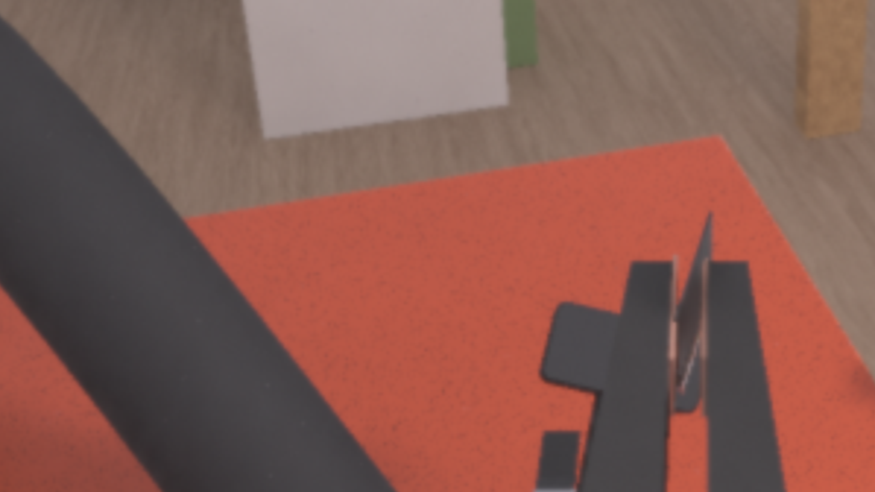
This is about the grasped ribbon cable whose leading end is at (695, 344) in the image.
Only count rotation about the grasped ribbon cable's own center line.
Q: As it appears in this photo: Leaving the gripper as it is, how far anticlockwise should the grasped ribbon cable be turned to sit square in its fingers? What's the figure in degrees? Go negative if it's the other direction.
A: +18
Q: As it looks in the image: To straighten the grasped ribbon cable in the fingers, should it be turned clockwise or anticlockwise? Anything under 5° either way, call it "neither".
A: Anticlockwise
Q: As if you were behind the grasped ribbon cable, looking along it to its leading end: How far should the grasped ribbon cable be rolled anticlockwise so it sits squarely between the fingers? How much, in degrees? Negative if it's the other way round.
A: +18
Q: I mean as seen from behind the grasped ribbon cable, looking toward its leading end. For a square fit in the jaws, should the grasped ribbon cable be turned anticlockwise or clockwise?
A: Anticlockwise
